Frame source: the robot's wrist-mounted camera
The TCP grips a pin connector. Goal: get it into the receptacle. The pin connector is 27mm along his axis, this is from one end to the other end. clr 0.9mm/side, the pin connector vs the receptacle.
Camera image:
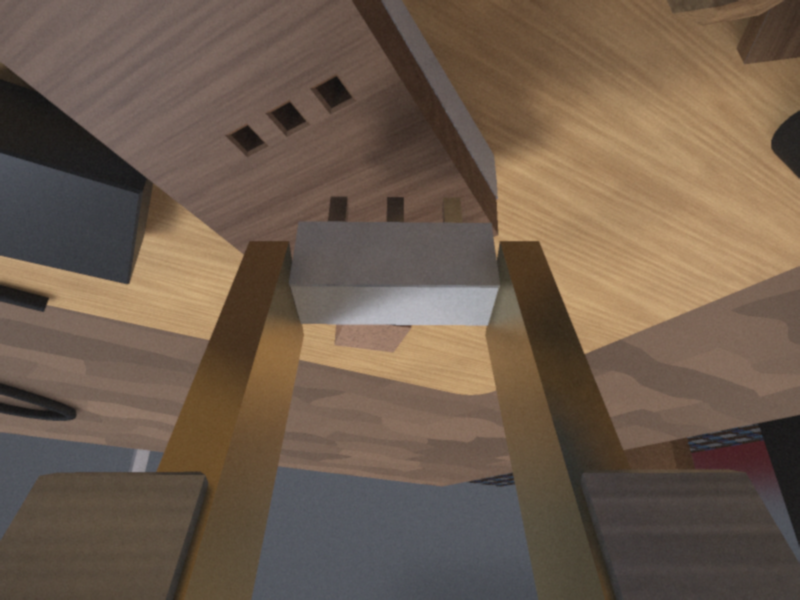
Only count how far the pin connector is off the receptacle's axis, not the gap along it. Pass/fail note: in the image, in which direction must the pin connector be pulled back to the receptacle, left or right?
Left

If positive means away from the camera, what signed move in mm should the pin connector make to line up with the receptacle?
-5.9 mm

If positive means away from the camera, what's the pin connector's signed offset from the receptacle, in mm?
+5.9 mm

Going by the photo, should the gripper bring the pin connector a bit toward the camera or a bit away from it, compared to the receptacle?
A bit toward the camera, 5.9 mm.

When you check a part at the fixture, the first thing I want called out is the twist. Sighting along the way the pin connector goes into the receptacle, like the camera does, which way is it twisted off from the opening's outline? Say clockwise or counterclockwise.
clockwise

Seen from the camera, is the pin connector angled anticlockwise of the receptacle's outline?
No

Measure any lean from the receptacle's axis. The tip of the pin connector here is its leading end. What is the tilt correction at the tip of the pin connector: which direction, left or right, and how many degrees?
Right, 4°

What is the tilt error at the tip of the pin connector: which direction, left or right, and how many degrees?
Left, 4°
